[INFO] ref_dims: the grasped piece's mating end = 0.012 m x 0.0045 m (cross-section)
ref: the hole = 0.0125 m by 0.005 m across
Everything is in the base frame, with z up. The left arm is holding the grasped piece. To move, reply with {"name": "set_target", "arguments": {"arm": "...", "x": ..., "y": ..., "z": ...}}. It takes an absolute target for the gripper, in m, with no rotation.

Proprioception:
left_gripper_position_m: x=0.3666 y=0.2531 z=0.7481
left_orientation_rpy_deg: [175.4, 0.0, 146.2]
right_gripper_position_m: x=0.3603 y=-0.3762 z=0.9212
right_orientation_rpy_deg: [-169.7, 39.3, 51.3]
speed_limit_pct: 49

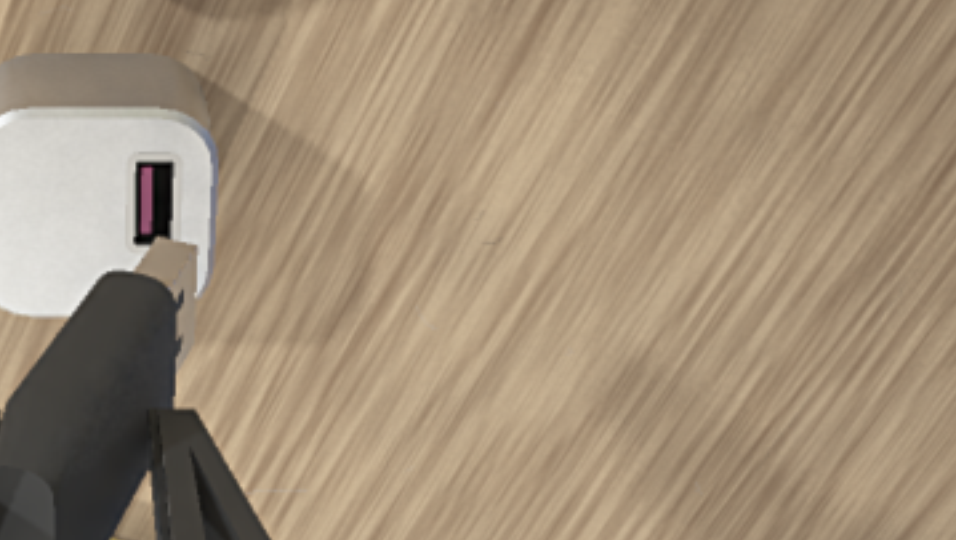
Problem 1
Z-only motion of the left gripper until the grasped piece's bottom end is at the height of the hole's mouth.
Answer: {"name": "set_target", "arguments": {"arm": "left", "x": 0.3666, "y": 0.2531, "z": 0.7137}}
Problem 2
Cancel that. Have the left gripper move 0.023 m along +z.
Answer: {"name": "set_target", "arguments": {"arm": "left", "x": 0.3666, "y": 0.2531, "z": 0.7711}}
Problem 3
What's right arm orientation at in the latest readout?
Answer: [-169.7, 39.3, 51.3]
